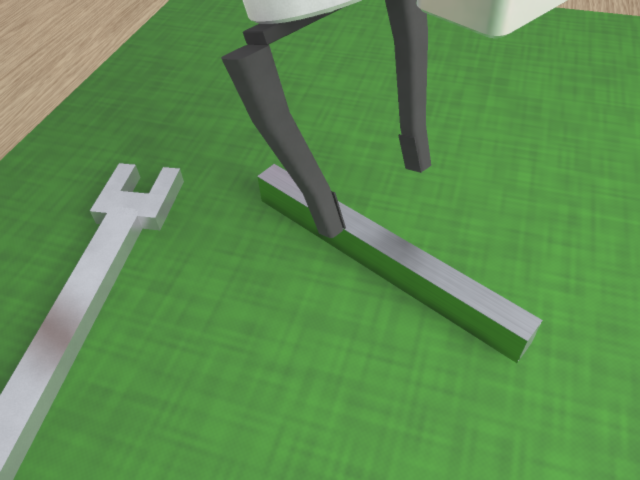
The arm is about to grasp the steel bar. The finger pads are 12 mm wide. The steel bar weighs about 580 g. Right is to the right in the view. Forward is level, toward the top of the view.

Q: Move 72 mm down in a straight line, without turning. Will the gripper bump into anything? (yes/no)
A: yes
